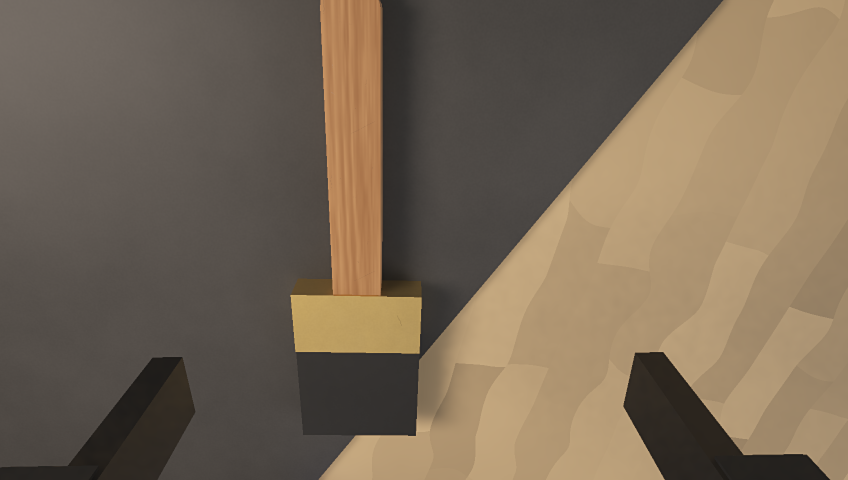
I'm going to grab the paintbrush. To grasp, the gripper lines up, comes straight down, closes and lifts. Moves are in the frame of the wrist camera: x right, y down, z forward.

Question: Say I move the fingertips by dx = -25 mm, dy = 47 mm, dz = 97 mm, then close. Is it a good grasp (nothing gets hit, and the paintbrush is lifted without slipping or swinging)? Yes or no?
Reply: Yes

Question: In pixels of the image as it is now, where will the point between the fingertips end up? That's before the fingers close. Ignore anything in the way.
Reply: (360, 423)

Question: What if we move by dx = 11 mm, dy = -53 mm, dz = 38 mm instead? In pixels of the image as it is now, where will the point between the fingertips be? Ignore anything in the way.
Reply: (448, 181)

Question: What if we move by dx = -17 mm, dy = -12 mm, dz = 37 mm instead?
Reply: (360, 308)
